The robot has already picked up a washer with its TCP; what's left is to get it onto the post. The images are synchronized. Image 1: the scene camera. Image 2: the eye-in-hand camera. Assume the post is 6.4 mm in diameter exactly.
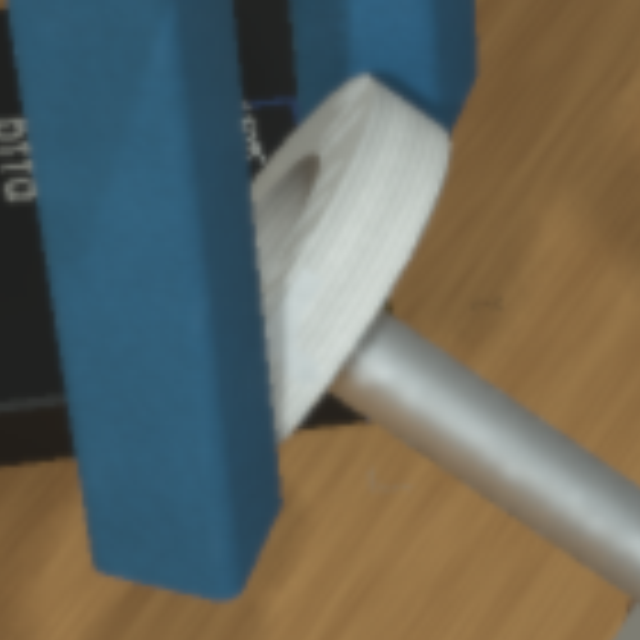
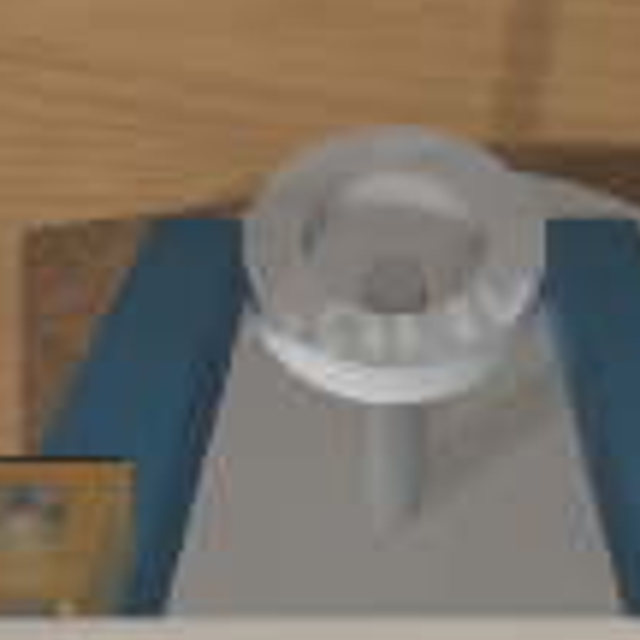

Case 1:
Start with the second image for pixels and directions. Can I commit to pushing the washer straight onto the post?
Yes. It's lined up and straight, so push it straight on.

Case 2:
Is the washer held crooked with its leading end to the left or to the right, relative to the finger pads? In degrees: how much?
0.0°
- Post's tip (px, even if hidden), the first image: (318,324)
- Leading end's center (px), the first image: (316,323)
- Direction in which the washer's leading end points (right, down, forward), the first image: [0.81, 0.52, 0.26]
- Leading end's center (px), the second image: (394,277)
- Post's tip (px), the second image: (394,278)
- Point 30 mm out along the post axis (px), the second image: (394,74)
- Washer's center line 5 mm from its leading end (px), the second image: (394,247)
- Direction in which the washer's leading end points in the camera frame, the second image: [0.00, 0.71, 0.70]
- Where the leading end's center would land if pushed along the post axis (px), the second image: (394,278)
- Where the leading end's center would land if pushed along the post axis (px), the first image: (318,324)
